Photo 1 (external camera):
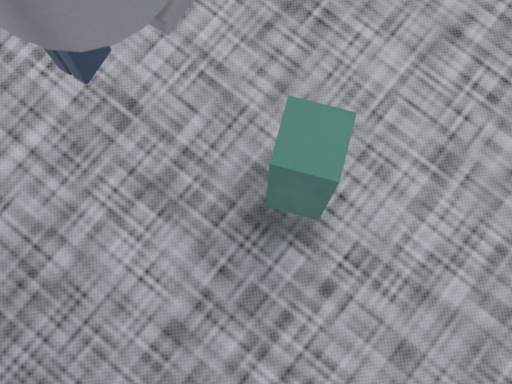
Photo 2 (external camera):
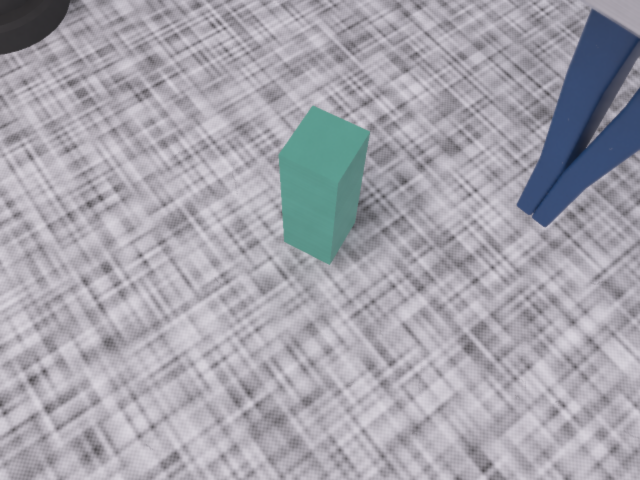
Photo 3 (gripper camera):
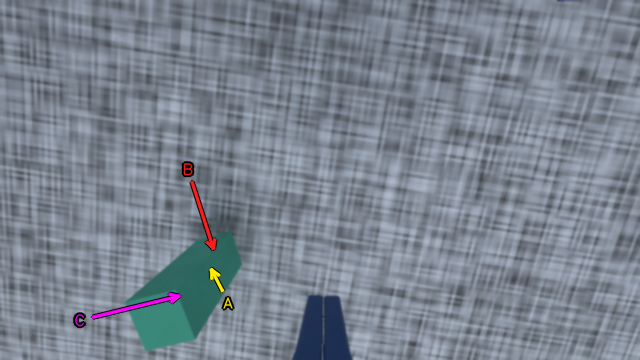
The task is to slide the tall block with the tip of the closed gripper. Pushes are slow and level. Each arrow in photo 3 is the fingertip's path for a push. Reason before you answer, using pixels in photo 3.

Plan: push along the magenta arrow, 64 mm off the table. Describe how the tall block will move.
Center of mass: (196, 279)
Path: (93, 317) to (178, 296)
The push is 64 mm up, and the edge of the base is 15 mm past the center of mass.
Tipping takes table friction over about 0.2, and most tables have more.
Answer: It starts to tip over.
